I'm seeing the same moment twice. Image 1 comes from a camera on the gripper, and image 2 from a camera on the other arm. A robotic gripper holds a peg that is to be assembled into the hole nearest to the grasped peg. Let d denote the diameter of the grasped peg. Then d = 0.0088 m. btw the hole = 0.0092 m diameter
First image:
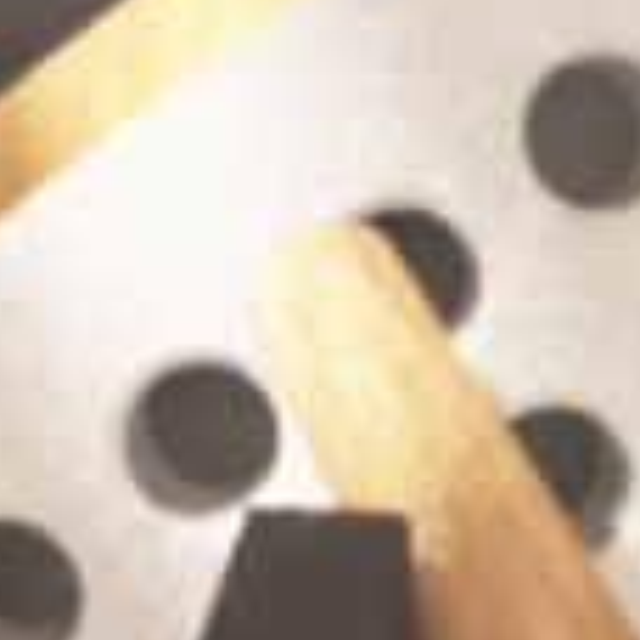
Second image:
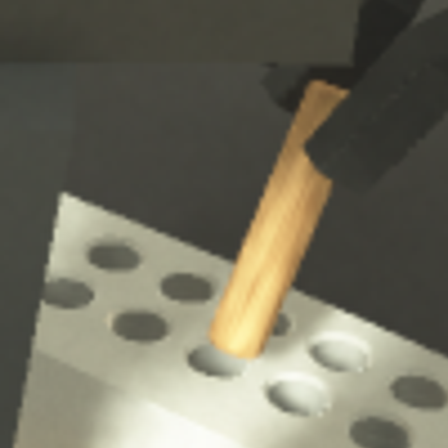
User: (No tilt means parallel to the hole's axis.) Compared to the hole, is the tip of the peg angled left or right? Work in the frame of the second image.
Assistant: Left.

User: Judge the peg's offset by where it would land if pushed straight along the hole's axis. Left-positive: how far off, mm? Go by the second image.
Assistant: -2.0 mm

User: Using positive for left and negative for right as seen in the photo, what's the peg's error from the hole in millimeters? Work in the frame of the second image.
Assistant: -2.0 mm

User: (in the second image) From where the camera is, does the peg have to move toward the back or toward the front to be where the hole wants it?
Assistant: back

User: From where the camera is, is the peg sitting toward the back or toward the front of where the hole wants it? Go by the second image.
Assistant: front

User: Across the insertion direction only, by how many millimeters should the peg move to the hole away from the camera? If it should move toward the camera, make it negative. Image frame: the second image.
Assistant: +4.2 mm

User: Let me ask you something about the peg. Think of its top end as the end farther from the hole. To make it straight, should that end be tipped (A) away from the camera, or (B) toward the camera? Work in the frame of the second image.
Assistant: B

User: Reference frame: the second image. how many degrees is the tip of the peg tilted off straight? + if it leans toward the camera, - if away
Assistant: +22.9°

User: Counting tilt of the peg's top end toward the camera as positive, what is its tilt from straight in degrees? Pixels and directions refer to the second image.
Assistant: -22.9°
